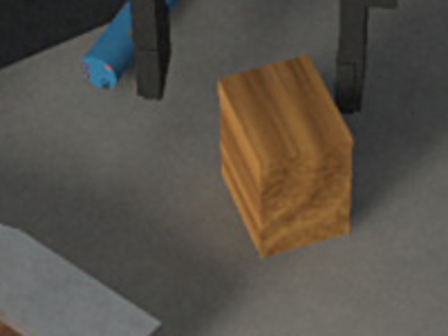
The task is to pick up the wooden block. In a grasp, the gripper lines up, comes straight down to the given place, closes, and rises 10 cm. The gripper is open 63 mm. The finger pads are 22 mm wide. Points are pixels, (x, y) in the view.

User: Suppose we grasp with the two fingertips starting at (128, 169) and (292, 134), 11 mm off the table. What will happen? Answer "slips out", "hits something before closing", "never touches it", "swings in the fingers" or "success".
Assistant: hits something before closing
